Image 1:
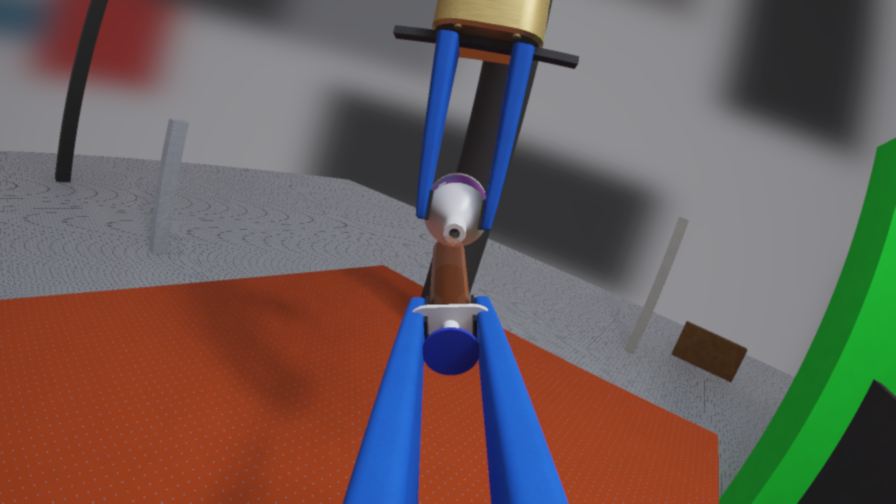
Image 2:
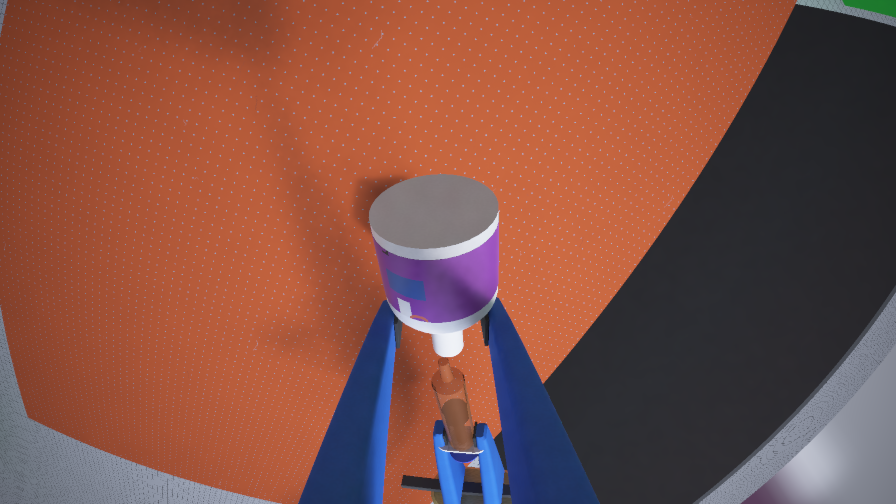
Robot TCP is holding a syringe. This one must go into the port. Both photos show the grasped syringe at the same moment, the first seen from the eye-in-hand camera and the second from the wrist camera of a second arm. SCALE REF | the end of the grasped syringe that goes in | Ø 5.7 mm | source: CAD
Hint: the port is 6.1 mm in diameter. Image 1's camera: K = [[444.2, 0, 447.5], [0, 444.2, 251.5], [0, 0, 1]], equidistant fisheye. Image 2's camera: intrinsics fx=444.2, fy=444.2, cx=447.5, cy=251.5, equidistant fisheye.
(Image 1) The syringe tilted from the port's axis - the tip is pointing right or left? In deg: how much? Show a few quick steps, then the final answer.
Tip at (448, 239)
50 mm back along its center line: (449, 284)
If it were straight, that would be at (443, 280)
The difference has a component of 6.7 px right
At about 2.45 px/mm, that's 6.7 / 2.45 = 2.7 mm
Its rear end leans asin(2.7 / 50) = 3° that way, so its tip points left
So: 3 degrees left
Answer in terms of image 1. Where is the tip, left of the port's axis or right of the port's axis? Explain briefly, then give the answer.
Tip at (448, 239), port at (454, 233)
Gap along the axis ≈ 10.4 mm
Pushed straight in, it lands at (449, 232)
Its miss has a component of 5.2 px left
Scale that way ≈ 1.87 px/mm
Offset = 5.2 / 1.87 = 2.8 mm
So: left
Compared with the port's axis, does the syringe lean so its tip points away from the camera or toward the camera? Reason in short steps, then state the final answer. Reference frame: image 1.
If it were straight, the syringe would be seen about 20° from end-on
It's seen about 22° from end-on
Its rear end leans 22 - 20 = 2° away from the camera, so its tip points toward the camera
So: toward
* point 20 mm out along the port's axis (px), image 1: (453, 246)
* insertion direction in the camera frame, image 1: [0.04, -0.36, 0.93]
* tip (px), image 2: (443, 361)
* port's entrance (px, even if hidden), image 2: (448, 345)
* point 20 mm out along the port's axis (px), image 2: (451, 373)
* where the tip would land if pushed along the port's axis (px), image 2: (441, 346)
